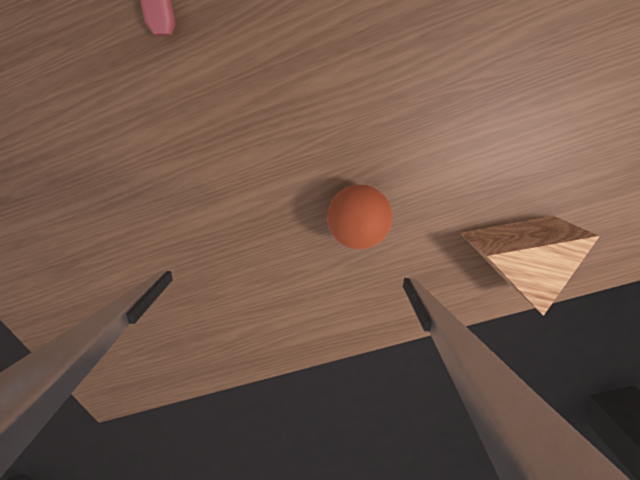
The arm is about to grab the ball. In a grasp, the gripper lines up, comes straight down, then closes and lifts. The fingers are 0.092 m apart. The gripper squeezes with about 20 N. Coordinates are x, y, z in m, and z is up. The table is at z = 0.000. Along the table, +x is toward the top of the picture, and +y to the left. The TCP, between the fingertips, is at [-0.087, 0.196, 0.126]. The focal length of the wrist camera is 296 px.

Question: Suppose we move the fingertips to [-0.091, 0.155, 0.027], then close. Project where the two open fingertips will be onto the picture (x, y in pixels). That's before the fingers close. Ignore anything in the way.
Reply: [295, 209] and [424, 214]

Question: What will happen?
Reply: It's held firmly, and lifts cleanly.
